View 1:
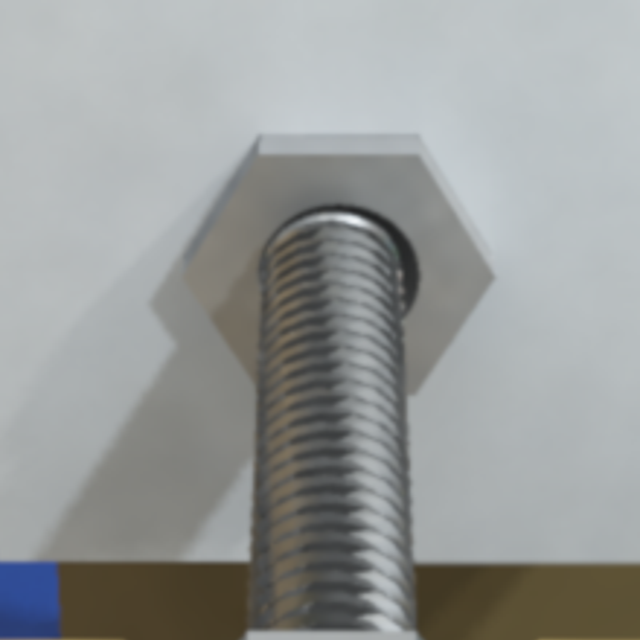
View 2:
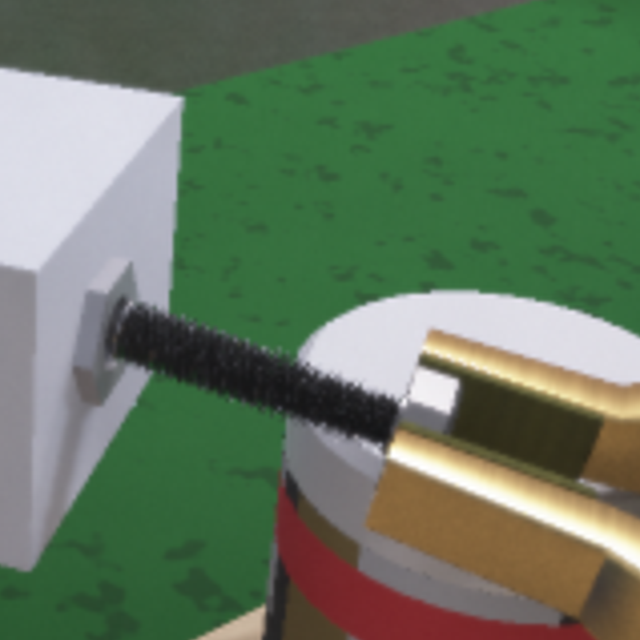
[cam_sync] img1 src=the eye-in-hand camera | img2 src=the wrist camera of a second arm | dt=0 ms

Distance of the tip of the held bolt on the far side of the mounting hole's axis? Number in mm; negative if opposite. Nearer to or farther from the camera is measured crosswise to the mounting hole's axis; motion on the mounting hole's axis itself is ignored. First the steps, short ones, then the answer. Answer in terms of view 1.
View 1: tip at (331, 265), mounting hole at (338, 277)
View 2: tip at (121, 328), mounting hole at (116, 333)
Let g be the gap along the axis, d the offset away from view 1's camera, and s the offset to the right in view 1
s ≈ -0.4 mm
In view 1 it looks -0.7 mm out along the axis: 0.48 g + 0.88 d = -0.7
In view 2 it looks 0.5 mm out along the axis: 0.97 g + 0.13 d + 0.22 s = 0.5
Solving: g = 0.8 mm, d = -1.2 mm
So: -1.2
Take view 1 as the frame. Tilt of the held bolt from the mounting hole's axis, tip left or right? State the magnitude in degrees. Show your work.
Tip at (331, 265)
20 mm back along its center line: (331, 515)
If it were straight, that would be at (330, 462)
The difference has a component of 1.6 px right
At about 20.46 px/mm, that's 1.6 / 20.46 = 0.1 mm
Its rear end leans asin(0.1 / 20) = 0° that way
So: 0 degrees
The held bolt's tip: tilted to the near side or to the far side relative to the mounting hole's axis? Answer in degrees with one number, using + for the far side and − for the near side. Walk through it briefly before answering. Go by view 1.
Tip at (331, 265)
20 mm back along its center line: (331, 515)
If it were straight, that would be at (330, 462)
The difference has a component of 56.1 px to the far side
At about 17.45 px/mm, that's 56.1 / 17.45 = 3.2 mm
Its rear end leans asin(3.2 / 20) = 9° that way, so its tip points to the near side
So: -9
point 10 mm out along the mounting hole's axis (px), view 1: (338, 368)
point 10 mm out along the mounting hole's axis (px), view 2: (197, 350)
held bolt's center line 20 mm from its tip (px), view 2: (282, 385)
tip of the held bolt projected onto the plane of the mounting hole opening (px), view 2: (116, 326)
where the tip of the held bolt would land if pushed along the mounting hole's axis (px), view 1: (331, 259)
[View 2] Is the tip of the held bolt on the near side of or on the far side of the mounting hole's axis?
near side
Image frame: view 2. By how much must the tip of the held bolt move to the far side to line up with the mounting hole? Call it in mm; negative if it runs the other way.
+0.9
